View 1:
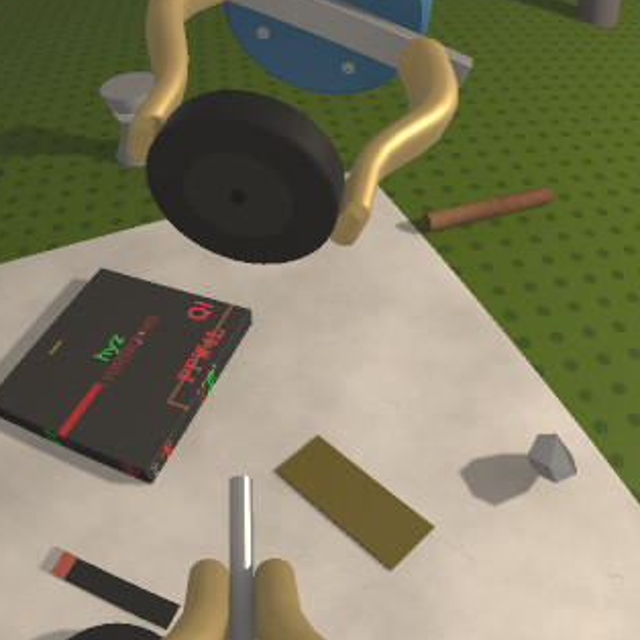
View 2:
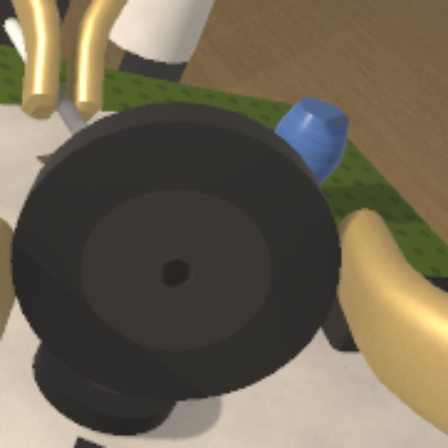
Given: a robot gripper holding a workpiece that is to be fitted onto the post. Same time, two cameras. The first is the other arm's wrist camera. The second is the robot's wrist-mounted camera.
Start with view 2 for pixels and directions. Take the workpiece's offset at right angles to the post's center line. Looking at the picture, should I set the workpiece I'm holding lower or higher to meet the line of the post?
lower
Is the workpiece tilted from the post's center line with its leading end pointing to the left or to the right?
right
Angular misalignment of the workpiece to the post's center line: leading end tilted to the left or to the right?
right
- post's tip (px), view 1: (241, 479)
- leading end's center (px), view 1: (237, 197)
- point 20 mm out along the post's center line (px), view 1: (240, 387)
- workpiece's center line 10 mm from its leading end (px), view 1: (249, 171)
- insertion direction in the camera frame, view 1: [0.01, 0.81, -0.59]
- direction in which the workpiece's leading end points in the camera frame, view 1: [-0.28, 0.72, -0.63]
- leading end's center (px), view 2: (175, 244)
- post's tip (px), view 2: (80, 130)
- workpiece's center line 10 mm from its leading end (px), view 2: (176, 273)
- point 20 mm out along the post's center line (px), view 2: (99, 158)
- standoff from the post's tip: 0.0692 m
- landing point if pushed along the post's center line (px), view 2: (84, 120)
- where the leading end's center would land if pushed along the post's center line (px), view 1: (239, 475)
